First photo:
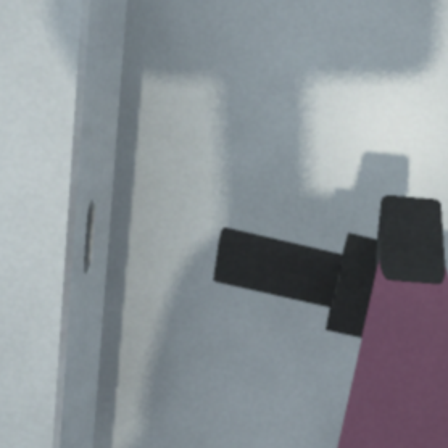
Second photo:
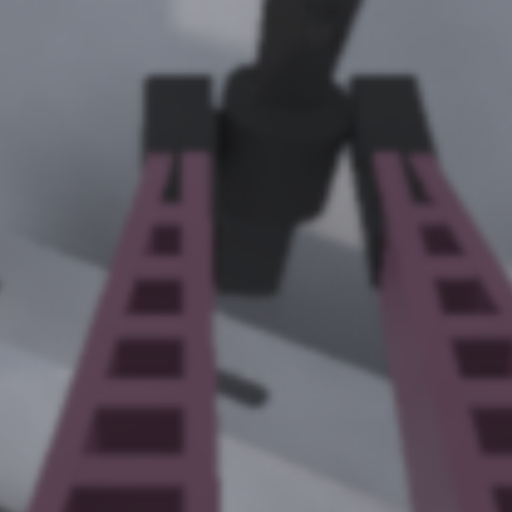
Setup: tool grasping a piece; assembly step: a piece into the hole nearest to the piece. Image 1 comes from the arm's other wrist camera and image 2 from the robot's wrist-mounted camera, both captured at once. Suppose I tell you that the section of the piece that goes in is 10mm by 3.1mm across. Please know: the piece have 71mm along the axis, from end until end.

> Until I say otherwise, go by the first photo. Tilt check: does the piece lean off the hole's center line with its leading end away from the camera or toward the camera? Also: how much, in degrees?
toward, 1.1 degrees
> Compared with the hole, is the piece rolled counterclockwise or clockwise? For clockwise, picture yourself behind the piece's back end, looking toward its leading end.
counterclockwise
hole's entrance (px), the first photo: [90, 237]
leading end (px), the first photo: [217, 254]
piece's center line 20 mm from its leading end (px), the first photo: [346, 283]
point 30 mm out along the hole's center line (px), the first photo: [289, 263]
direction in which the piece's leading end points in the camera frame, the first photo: [-0.97, -0.22, -0.10]
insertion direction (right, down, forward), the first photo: [-0.99, -0.13, -0.08]
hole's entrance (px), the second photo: [230, 384]
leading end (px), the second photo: [240, 287]
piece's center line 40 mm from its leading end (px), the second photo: [300, 45]
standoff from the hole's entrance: 19 mm
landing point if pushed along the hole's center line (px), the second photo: [229, 385]
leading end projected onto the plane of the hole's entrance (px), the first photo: [89, 237]
